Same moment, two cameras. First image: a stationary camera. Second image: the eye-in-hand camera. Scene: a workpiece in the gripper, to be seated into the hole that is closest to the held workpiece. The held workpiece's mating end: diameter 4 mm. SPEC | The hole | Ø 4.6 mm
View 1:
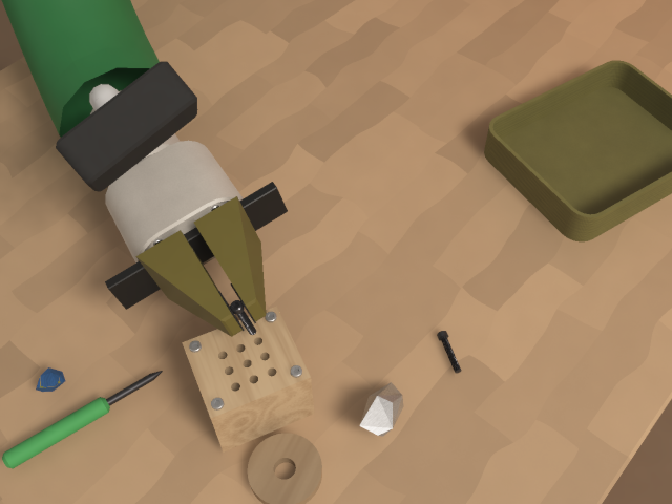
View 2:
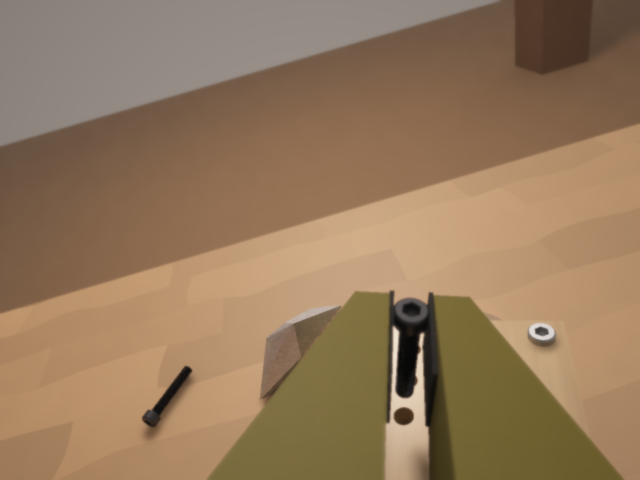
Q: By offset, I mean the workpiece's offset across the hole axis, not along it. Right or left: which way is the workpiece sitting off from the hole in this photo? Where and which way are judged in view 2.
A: right
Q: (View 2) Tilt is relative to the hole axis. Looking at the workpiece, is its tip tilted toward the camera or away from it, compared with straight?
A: away
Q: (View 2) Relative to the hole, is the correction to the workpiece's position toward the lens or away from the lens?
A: Away from the lens
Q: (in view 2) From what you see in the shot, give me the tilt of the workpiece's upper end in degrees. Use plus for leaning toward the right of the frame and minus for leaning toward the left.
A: 9°
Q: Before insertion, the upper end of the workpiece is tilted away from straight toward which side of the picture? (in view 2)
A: Right
